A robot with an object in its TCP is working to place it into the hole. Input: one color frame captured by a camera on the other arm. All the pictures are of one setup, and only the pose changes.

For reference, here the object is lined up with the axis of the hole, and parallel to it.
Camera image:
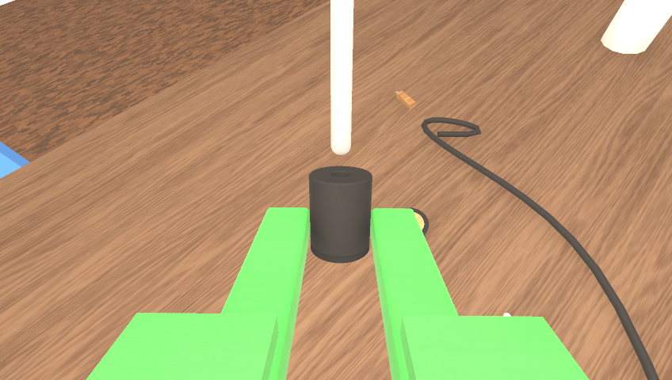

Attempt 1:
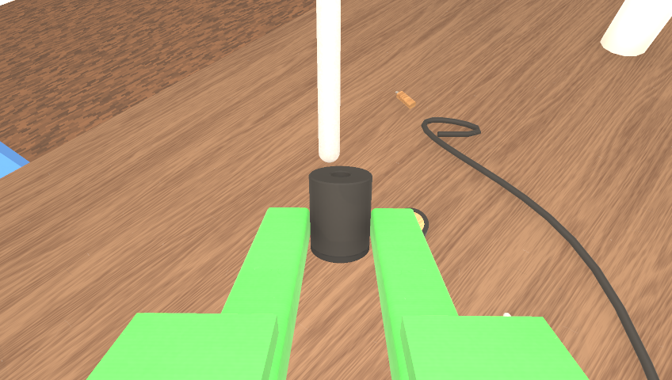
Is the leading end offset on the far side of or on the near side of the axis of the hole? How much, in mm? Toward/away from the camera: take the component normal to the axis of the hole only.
5 mm to the near side
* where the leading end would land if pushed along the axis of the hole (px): [329, 178]
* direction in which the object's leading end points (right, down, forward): [-0.01, 0.94, 0.33]
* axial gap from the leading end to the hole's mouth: 5 mm

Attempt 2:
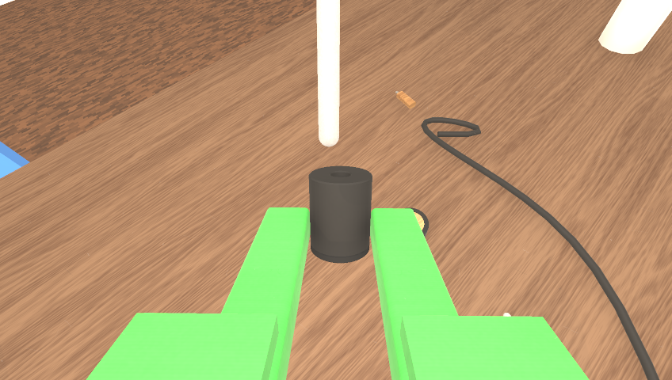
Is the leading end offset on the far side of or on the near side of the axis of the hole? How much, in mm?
1 mm to the near side
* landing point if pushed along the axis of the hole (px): [329, 174]
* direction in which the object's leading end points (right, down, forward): [-0.01, 0.94, 0.33]
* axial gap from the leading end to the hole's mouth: 8 mm
